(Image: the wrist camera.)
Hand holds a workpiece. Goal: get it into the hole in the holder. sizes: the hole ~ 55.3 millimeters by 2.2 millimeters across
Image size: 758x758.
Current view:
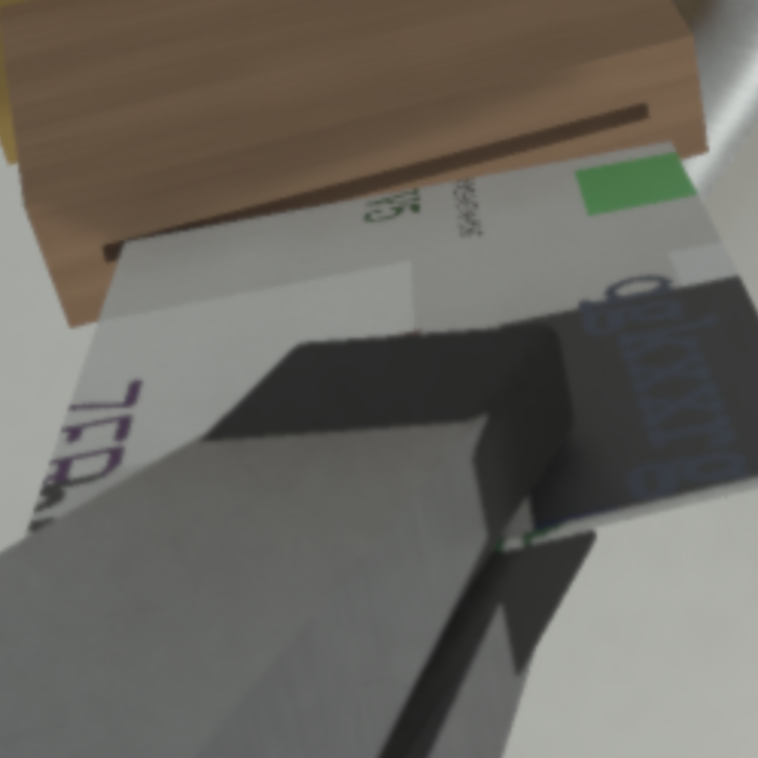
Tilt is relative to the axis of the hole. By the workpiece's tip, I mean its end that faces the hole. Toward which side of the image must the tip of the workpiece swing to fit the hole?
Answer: Left
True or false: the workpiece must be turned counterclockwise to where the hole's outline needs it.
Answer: True
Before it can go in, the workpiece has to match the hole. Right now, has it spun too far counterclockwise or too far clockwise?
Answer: clockwise
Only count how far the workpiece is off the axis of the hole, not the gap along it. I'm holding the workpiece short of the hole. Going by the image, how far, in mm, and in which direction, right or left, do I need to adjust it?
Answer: 1.4 mm, left
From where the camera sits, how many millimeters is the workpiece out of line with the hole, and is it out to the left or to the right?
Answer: 1.4 mm, to the right
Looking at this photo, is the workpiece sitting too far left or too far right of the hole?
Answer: It's sitting too far right.
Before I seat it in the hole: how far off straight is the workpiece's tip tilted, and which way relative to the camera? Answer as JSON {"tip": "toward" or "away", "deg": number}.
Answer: {"tip": "away", "deg": 20}
